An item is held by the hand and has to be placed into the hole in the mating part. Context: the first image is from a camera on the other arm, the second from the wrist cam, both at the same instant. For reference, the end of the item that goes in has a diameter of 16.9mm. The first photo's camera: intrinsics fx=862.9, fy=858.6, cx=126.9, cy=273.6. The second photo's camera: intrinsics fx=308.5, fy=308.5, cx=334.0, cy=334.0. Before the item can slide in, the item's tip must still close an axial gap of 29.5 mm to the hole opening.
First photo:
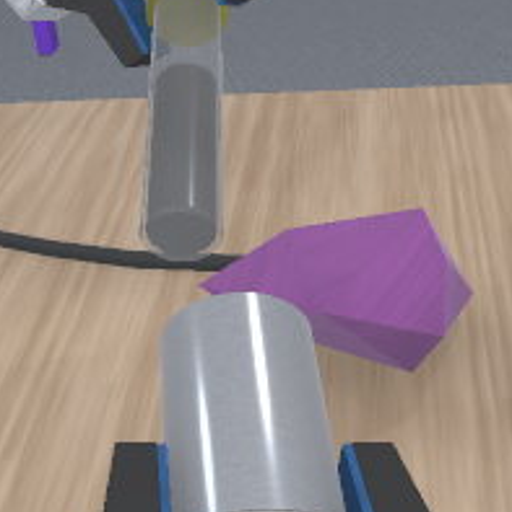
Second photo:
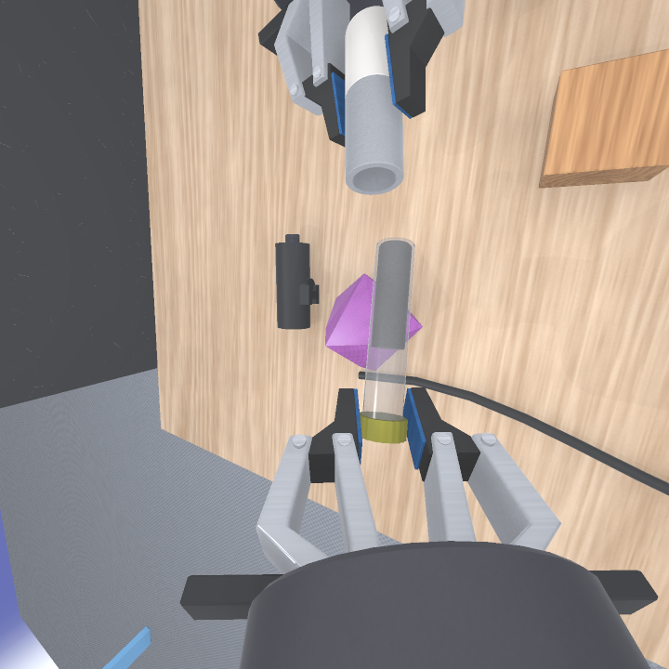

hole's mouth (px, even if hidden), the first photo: (234, 339)
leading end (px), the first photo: (181, 237)
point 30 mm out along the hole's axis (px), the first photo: (221, 217)
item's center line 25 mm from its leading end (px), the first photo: (183, 151)
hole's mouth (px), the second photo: (374, 180)
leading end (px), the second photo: (395, 244)
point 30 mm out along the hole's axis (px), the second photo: (374, 245)
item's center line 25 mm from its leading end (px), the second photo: (391, 299)
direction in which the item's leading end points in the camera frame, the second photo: [0.09, -0.99, 0.08]
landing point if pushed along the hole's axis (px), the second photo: (394, 179)
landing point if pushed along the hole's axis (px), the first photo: (189, 357)
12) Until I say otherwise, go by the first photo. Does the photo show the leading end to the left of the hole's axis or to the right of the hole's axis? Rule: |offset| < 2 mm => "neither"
left
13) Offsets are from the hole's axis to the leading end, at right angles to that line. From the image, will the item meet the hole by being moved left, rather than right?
No
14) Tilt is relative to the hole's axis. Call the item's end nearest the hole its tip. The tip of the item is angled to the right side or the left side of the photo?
It is angled to the left side.
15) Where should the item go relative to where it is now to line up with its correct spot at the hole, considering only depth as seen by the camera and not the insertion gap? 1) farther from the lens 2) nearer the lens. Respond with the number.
2
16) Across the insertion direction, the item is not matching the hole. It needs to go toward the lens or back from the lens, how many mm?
Toward the lens, 4.2 mm.
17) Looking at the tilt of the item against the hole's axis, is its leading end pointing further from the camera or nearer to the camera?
further
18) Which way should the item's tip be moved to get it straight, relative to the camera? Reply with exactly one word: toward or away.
toward
